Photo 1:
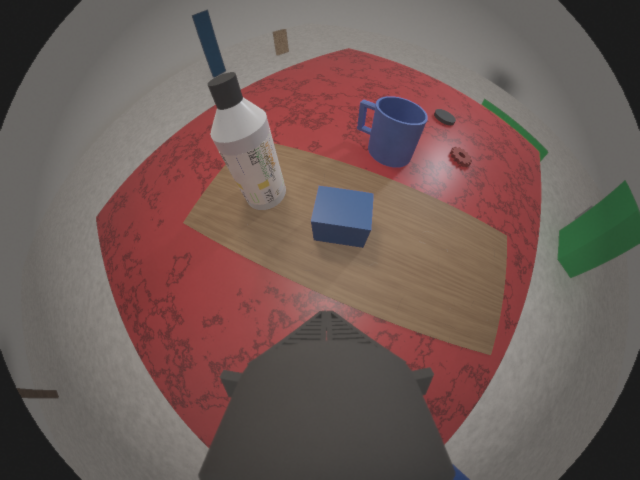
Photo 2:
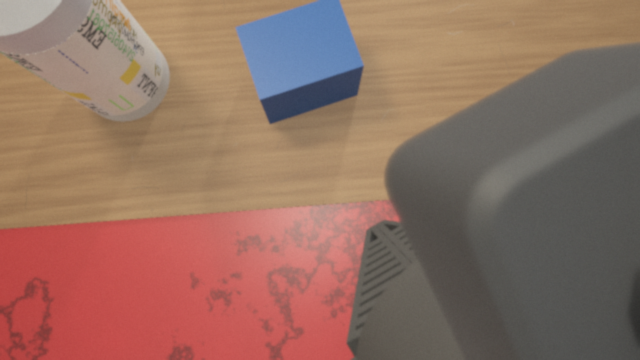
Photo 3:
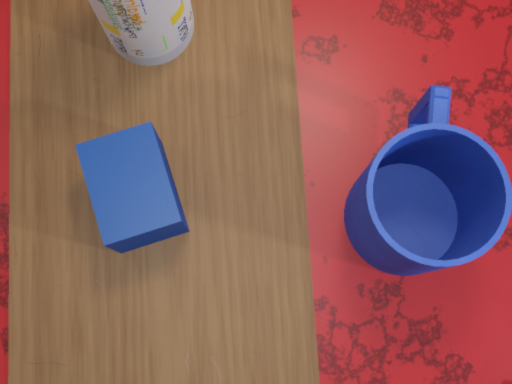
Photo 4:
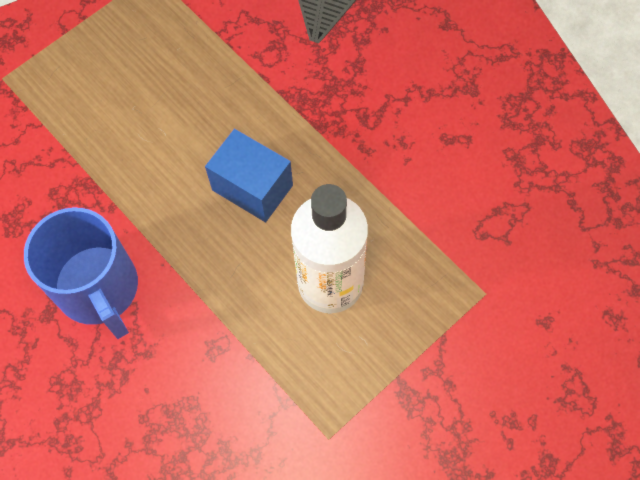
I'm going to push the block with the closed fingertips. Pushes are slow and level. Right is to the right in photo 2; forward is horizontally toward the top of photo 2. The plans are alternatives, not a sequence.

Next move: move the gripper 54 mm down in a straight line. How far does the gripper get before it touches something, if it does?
All the way

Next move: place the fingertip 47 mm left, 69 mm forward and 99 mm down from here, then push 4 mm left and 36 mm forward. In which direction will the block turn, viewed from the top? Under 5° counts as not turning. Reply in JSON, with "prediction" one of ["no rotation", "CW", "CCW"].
{"prediction": "CW"}

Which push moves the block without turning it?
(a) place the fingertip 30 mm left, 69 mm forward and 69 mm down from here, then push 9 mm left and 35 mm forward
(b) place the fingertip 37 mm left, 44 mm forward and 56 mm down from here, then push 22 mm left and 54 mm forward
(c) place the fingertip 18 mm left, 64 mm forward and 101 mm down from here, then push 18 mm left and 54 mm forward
(a)

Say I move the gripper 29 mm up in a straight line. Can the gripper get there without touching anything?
Yes
